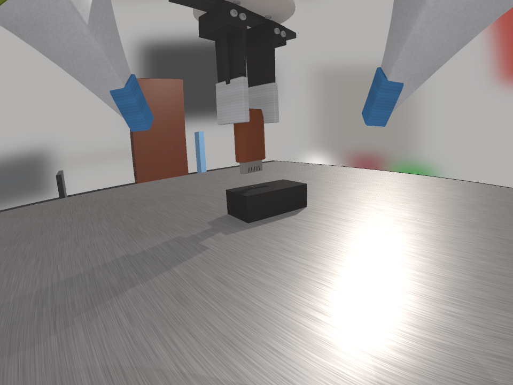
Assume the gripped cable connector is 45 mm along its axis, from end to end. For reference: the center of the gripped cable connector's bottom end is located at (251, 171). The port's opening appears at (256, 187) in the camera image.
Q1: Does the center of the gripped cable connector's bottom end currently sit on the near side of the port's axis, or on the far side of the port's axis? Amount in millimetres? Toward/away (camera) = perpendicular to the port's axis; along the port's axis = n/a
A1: Unclear from this view: probably between 8.0 mm to the near side and 7.0 mm to the far side. A closer look or another angle would help.
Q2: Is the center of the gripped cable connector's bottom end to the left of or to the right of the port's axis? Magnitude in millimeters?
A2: left, 2.8 mm
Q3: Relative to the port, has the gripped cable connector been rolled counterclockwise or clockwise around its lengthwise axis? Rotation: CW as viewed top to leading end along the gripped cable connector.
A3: counterclockwise
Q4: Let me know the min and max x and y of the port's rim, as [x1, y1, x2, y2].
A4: [242, 185, 269, 190]
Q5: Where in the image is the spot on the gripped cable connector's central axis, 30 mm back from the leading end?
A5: (249, 130)
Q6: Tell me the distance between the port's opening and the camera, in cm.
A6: 18.3 cm
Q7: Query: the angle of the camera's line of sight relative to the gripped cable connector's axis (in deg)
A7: 82 degrees
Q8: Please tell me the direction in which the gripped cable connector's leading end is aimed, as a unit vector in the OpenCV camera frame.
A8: [0.05, 0.97, 0.22]
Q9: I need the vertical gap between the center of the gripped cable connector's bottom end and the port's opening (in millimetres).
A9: 11.3 mm
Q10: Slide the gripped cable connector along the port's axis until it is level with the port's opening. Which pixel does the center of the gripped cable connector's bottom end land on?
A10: (252, 187)
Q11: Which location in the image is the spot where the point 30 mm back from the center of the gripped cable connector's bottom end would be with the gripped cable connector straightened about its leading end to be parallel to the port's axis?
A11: (249, 130)
